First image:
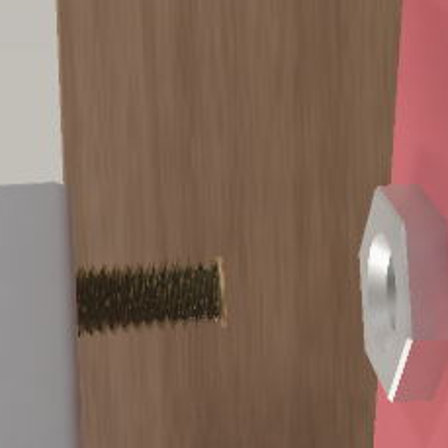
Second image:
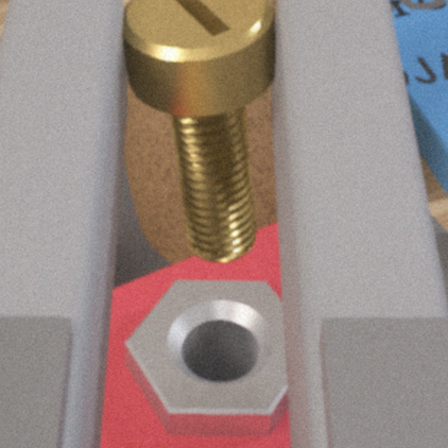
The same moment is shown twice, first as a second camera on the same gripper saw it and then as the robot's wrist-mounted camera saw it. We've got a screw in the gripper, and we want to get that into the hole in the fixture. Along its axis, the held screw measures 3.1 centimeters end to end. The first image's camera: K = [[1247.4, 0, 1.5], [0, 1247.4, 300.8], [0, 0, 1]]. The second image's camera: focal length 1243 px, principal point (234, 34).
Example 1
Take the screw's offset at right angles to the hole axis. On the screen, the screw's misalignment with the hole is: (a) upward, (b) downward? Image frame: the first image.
(a) upward
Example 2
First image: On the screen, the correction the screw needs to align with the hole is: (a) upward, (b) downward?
(b) downward
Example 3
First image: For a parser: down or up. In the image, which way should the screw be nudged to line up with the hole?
down
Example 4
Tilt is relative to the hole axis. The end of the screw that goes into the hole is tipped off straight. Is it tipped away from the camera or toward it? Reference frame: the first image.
toward
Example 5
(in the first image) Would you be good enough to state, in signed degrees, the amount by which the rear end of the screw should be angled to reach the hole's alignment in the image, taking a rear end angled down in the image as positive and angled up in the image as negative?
-2°
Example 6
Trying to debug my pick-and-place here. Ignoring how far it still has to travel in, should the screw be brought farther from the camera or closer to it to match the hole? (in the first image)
Closer
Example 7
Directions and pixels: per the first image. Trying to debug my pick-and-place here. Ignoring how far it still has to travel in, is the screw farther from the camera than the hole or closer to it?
Farther
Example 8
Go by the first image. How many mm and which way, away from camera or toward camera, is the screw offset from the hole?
1 mm away from the camera.
